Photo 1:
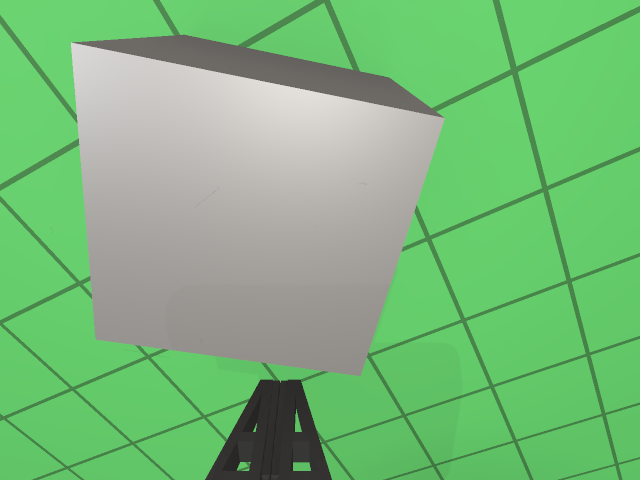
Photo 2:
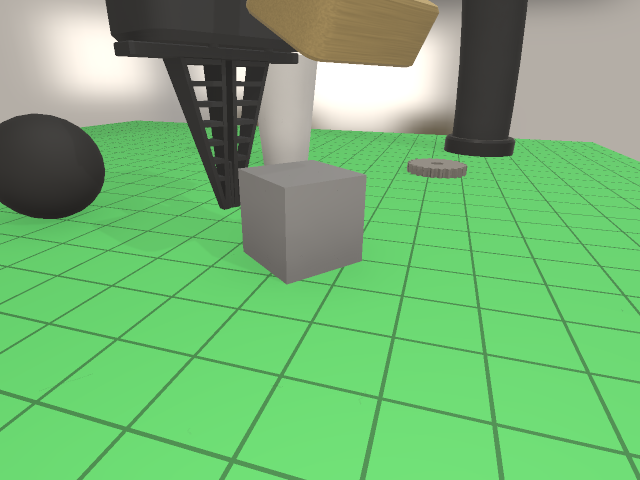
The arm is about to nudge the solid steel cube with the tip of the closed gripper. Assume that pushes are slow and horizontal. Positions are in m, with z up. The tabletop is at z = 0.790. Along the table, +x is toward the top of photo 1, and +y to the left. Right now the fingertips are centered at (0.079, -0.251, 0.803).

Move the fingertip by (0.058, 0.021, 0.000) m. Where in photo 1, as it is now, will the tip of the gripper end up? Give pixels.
(179, 204)

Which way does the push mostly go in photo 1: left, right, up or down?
up

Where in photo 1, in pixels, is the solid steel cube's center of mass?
(264, 189)

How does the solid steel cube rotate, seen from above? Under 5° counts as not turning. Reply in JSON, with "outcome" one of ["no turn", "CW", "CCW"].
{"outcome": "CW"}
